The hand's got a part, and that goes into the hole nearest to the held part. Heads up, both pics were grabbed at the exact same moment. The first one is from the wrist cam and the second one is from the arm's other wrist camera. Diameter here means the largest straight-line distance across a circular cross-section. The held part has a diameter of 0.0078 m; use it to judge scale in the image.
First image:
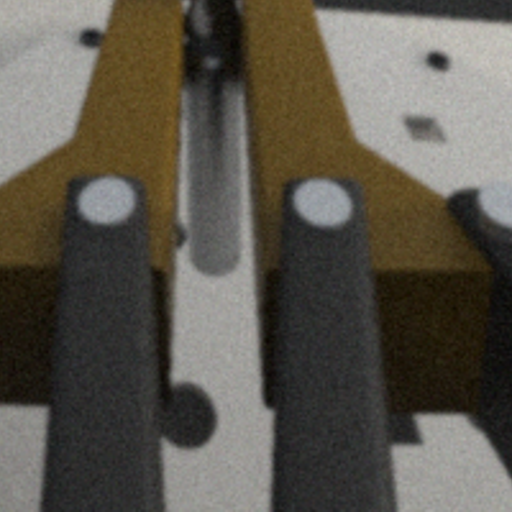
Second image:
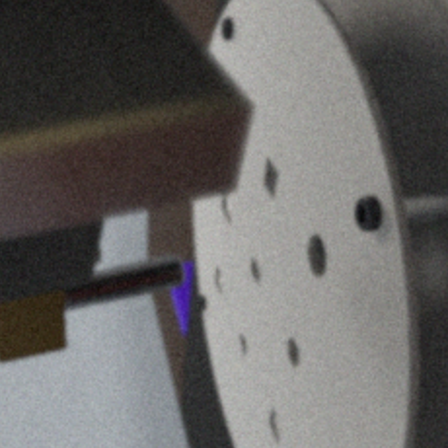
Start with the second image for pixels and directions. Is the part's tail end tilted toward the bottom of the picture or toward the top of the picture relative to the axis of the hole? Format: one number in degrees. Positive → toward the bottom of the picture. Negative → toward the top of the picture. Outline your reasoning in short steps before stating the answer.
Leading end at (179, 269)
20 mm back along its center line: (95, 287)
If it were straight, that would be at (93, 279)
The difference has a component of 8.6 px toward the bottom of the picture
At about 4.35 px/mm, that's 8.6 / 4.35 = 2.0 mm
Its tail end leans asin(2.0 / 20) = 6° that way, so its leading end points toward the top of the picture
Answer: 6

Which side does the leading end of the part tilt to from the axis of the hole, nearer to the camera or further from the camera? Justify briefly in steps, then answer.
If it were straight, the part would be seen about 80° from end-on
It's seen about 72° from end-on
Its tail end leans 80 - 72 = 8° nearer to the camera, so its leading end points further from the camera
Answer: Further

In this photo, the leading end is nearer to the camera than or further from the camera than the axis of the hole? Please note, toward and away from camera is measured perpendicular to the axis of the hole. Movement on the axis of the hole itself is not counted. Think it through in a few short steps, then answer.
The second image: leading end at (179, 269), hole at (317, 256)
The first image: leading end at (214, 256), hole at (185, 414)
Let g be the gap along the axis, d the offset away from the second image's camera, and s the offset downward in the second image
s ≈ -0.3 mm
In the second image it looks 28.7 mm out along the axis: 0.93 g + 0.37 d = 28.7
In the first image it looks -0.1 mm across the axis (right is positive): 0.52 d - 0.86 s = -0.1
Solving: g = 31.1 mm, d = -0.7 mm
Answer: Nearer
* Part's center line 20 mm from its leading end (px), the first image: (213, 142)
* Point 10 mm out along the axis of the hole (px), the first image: (194, 364)
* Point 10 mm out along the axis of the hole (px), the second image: (272, 261)
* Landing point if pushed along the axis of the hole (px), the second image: (318, 254)
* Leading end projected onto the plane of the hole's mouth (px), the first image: (183, 418)
